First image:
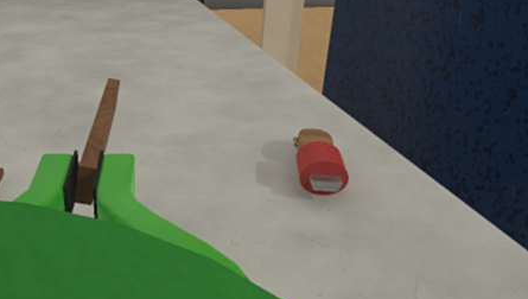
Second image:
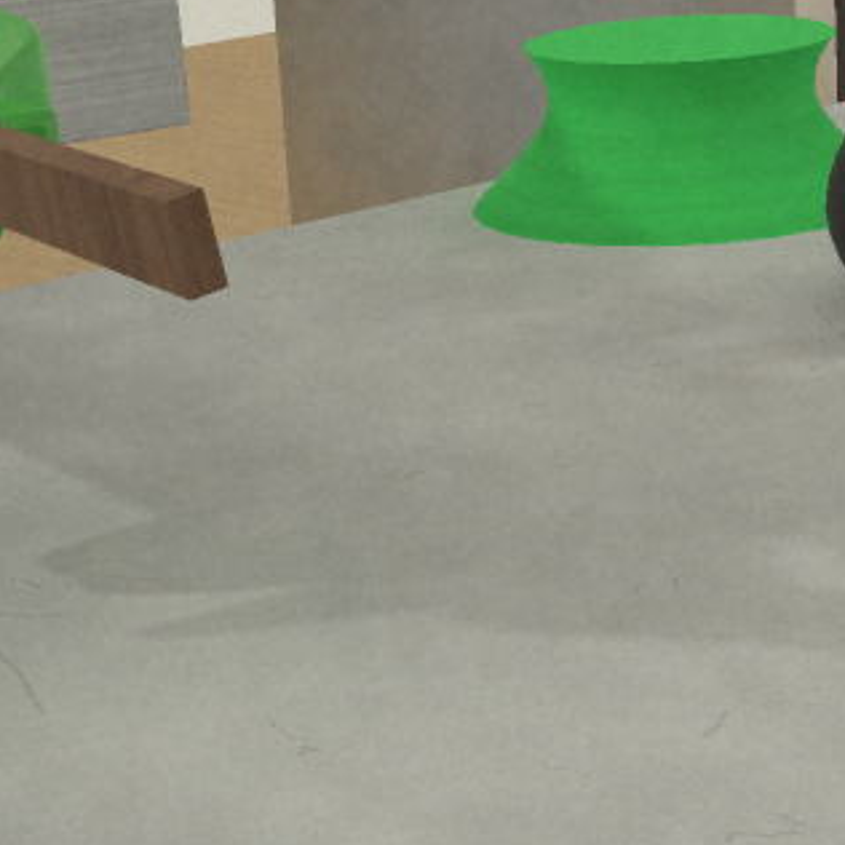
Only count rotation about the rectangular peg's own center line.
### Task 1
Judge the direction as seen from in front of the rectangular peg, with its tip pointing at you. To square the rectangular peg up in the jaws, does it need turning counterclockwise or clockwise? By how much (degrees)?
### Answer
clockwise, 10°

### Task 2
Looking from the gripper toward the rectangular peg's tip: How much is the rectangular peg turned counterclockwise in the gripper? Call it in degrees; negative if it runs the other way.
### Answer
-10

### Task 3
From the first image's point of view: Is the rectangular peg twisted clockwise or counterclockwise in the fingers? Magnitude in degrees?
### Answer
clockwise, 10°

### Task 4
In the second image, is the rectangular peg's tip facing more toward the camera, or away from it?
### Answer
toward
